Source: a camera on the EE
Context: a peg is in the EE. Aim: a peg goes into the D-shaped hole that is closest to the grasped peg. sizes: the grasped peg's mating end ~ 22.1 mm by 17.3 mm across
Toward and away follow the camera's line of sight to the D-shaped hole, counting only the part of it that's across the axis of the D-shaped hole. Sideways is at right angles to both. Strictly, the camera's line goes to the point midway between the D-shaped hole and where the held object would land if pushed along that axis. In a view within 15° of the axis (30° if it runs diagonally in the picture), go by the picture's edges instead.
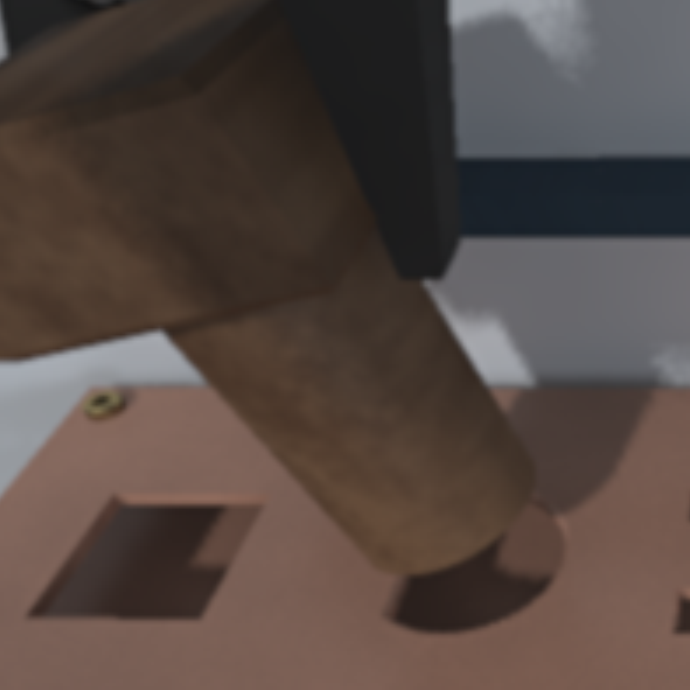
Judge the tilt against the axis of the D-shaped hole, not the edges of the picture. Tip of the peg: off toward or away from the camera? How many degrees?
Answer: Toward, 7°
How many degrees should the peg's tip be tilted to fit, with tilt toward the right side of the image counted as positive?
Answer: -11°
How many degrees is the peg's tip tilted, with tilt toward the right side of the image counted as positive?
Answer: 11°
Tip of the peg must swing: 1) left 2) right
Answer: 1
